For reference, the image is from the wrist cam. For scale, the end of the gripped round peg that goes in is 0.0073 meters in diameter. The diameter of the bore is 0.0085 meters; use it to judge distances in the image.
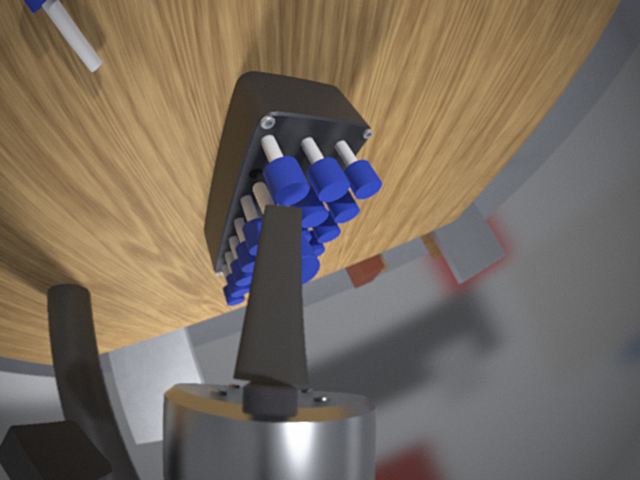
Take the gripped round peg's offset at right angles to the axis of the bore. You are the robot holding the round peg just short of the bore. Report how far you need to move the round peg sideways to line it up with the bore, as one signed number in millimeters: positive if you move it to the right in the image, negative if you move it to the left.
+1.0 mm
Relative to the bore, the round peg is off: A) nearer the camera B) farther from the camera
A
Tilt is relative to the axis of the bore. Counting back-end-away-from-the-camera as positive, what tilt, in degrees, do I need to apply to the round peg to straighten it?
19.3 degrees
